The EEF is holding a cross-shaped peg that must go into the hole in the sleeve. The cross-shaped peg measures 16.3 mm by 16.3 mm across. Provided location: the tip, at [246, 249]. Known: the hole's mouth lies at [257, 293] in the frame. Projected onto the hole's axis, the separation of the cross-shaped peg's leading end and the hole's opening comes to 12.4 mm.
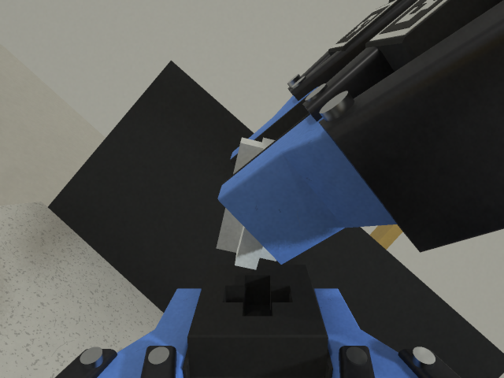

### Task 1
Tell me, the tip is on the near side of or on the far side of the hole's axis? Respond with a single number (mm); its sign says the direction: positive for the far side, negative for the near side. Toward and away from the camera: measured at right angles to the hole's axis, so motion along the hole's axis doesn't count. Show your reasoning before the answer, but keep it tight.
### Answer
Tip at [246, 249], hole at [257, 293]
Gap along the axis ≈ 12.4 mm
Pushed straight in, it lands at [247, 289]
Its miss has a component of 4.7 px to the far side
Scale that way ≈ 2.12 px/mm
Offset = 4.7 / 2.12 = 2.2 mm
So: 2.2
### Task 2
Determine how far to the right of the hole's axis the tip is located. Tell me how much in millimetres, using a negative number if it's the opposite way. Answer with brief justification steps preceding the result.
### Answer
Tip at [246, 249], hole at [257, 293]
Gap along the axis ≈ 12.4 mm
Pushed straight in, it lands at [247, 289]
Its miss has a component of 10.4 px left
Scale that way ≈ 3.57 px/mm
Offset = 10.4 / 3.57 = 2.9 mm
So: -2.9
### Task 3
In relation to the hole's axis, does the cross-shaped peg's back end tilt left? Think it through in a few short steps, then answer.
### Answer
Tip at [246, 249]
10 mm back along its center line: [255, 217]
If it were straight, that would be at [246, 214]
The difference has a component of 9.0 px right
At about 3.81 px/mm, that's 9.0 / 3.81 = 2.4 mm
Its back end leans asin(2.4 / 10) = 14° that way, so its tip points left
So: No
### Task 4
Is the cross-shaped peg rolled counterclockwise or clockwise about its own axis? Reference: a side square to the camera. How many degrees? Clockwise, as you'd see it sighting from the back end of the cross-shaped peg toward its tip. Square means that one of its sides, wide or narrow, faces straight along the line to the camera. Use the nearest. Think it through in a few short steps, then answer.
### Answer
Across its tip, its midline runs from [217, 242] to [275, 255]
Square to the camera, that would run from [218, 241] to [275, 257]
So it's rolled about 6° counterclockwise
So: 6° counterclockwise
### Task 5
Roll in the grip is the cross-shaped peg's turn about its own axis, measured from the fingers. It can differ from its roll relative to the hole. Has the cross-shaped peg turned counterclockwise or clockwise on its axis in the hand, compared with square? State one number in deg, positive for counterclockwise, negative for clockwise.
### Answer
0
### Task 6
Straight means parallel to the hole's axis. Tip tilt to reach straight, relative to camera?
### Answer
7° toward the camera.
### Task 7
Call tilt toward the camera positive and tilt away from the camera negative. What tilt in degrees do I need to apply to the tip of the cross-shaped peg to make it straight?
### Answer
+7°
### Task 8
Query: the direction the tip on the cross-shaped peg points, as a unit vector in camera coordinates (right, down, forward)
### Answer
[-0.24, 0.90, 0.36]
